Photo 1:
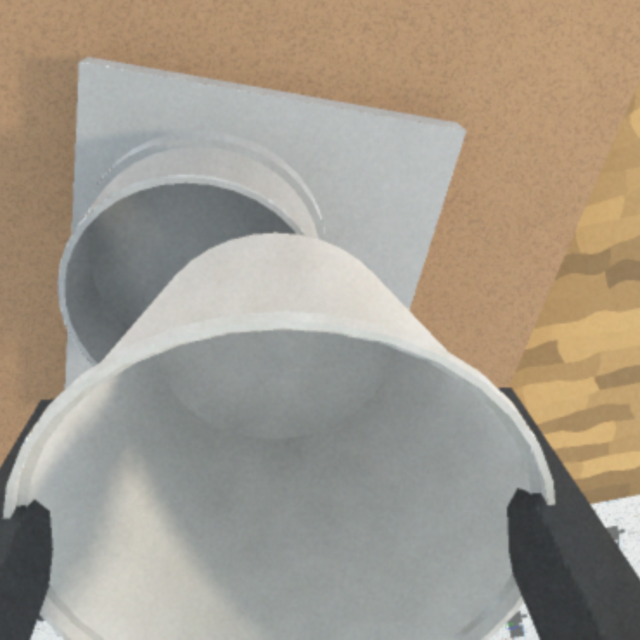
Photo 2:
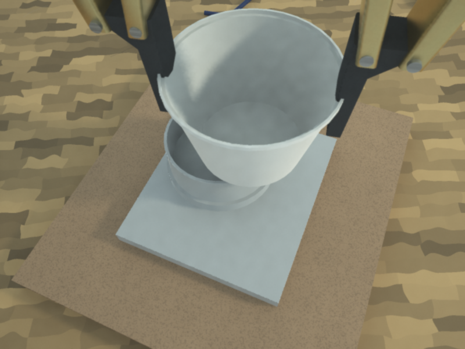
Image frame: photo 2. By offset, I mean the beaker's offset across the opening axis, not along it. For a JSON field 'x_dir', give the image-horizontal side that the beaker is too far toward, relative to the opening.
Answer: right

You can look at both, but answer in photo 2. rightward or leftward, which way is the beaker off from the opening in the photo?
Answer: rightward

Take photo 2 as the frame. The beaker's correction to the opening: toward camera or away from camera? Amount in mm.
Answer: Away from camera, 10.3 mm.

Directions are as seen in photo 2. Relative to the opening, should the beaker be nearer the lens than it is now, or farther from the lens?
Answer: Farther

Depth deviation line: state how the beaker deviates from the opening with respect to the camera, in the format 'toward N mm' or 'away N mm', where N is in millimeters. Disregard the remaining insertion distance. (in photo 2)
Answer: toward 10.3 mm
